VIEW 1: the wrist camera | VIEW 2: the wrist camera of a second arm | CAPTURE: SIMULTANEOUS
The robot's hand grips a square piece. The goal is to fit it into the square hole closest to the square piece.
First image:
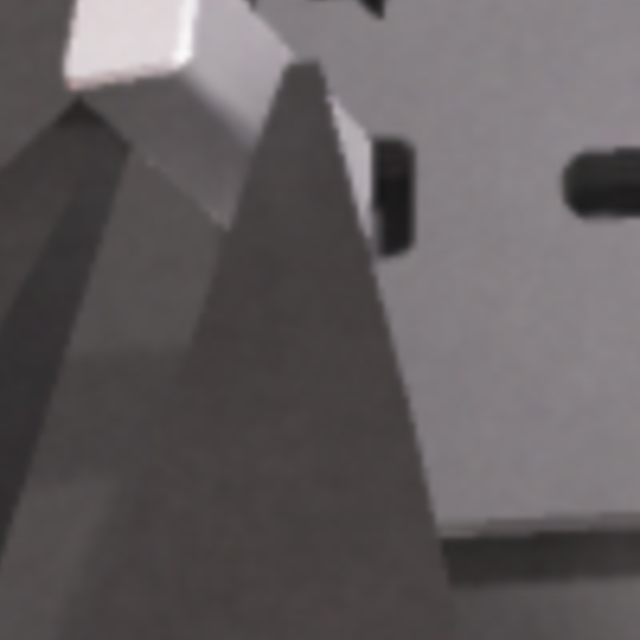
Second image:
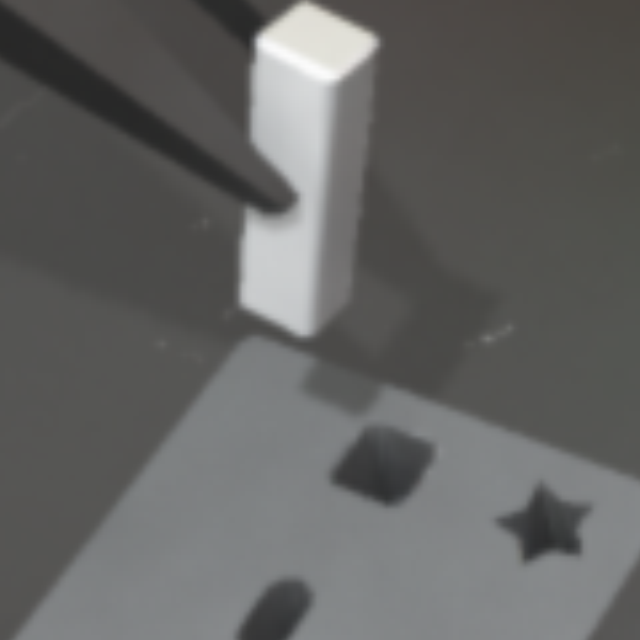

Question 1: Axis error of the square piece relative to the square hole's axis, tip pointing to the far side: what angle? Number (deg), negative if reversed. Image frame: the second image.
-3
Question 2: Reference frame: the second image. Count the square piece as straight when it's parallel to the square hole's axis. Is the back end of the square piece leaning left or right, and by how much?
Right, 19°
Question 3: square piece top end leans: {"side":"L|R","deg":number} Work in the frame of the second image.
{"side":"R","deg":19}
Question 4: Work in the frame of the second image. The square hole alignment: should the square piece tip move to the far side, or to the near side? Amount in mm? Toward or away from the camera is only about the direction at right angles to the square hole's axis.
Near side, 4.6 mm
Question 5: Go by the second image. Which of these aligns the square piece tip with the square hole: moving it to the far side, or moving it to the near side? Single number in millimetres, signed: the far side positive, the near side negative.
-4.6
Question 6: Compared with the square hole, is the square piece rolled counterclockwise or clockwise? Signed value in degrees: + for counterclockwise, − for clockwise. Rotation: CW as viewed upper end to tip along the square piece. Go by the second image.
1
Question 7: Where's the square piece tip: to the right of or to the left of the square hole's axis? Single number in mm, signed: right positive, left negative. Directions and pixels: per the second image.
-4.5
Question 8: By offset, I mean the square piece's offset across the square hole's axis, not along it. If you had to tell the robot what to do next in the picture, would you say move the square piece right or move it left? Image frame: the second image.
I'd say move it right.
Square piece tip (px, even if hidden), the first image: [318, 201]
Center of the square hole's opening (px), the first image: [357, 198]
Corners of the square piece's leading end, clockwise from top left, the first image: [275, 158], [369, 142], [363, 245], [266, 261]
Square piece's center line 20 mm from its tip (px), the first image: [226, 109]
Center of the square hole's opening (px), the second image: [384, 461]
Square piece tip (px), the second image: [294, 302]
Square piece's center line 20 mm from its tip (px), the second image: [306, 170]
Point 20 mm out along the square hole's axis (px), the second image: [353, 366]
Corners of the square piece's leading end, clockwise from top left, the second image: [241, 304], [283, 267], [347, 300], [306, 338]
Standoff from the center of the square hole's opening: 29.0 mm
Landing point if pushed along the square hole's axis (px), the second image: [345, 446]
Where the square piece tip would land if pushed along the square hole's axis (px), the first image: [356, 262]
